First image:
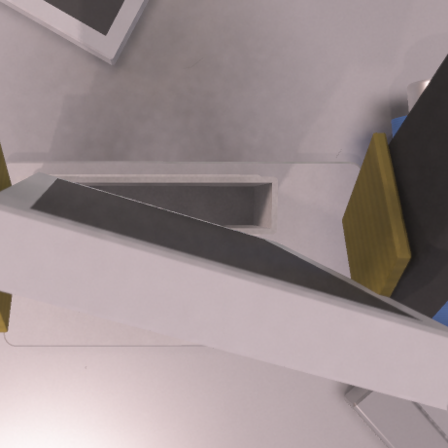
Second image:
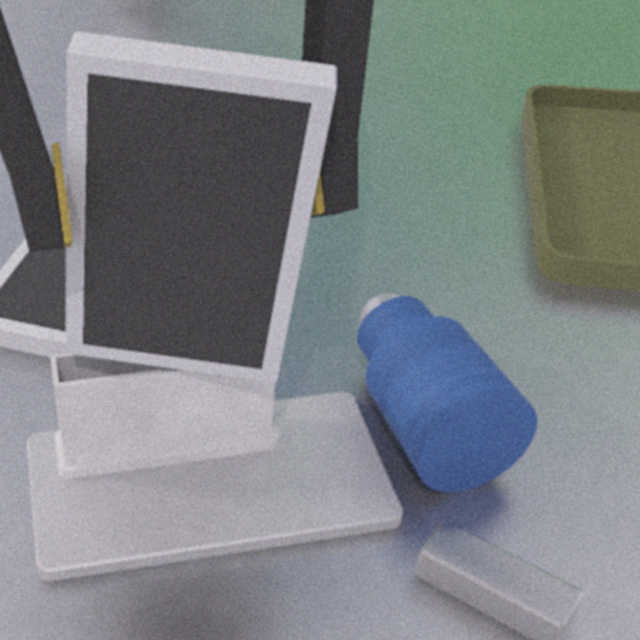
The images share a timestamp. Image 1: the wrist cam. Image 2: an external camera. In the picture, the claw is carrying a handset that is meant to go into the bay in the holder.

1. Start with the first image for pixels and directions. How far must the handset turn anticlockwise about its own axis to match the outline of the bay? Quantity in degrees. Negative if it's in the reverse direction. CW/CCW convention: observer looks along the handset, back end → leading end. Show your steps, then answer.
Across its leading end, its midline runs from [150, 242] to [160, 210]
Matched to the bay, that would run from [155, 243] to [155, 209]
So it's rolled about 16° clockwise
So: 16
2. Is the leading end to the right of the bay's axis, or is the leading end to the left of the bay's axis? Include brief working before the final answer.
Leading end at [155, 226], bay at [146, 205]
Gap along the axis ≈ 3.4 mm
Pushed straight in, it lands at [155, 225]
Its miss has a component of 8.6 px to the right
Scale that way ≈ 4.02 px/mm
Offset = 8.6 / 4.02 = 2.1 mm
So: right
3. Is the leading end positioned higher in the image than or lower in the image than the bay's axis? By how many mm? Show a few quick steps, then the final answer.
Leading end at [155, 226], bay at [146, 205]
Gap along the axis ≈ 3.4 mm
Pushed straight in, it lands at [155, 225]
Its miss has a component of 20.4 px toward the bottom of the picture
Scale that way ≈ 4.05 px/mm
Offset = 20.4 / 4.05 = 5.0 mm
So: 5.0 mm lower
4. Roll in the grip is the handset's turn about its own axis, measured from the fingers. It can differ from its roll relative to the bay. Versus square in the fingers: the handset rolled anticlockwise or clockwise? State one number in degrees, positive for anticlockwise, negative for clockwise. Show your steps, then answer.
Across its leading end, its midline runs from [150, 242] to [160, 210]
Square in the fingers, that would run from [155, 243] to [155, 209]
So it's rolled about 17° clockwise
So: -17
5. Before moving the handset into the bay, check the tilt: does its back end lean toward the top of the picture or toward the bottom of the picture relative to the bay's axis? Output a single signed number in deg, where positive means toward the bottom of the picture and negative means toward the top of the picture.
4
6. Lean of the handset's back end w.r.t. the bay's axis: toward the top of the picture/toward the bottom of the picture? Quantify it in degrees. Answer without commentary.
4° down
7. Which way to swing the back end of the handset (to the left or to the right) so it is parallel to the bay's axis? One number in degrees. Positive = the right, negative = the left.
-5
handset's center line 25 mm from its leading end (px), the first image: [166, 238]
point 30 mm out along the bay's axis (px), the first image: [145, 205]
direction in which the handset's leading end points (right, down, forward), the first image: [-0.10, -0.19, 0.98]
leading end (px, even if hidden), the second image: [172, 357]
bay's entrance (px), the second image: [163, 356]
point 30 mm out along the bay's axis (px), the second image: [159, 274]
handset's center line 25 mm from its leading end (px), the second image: [179, 293]
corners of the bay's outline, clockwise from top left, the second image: [55, 357], [262, 331], [271, 355], [58, 382]
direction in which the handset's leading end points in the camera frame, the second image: [-0.08, 0.72, 0.69]
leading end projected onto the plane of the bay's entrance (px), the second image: [173, 366]
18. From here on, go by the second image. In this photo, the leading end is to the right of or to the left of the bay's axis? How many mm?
2.8 mm right
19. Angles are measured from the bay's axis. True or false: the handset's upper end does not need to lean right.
true
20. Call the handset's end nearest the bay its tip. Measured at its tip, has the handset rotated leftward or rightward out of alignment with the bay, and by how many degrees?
Leftward, 6°
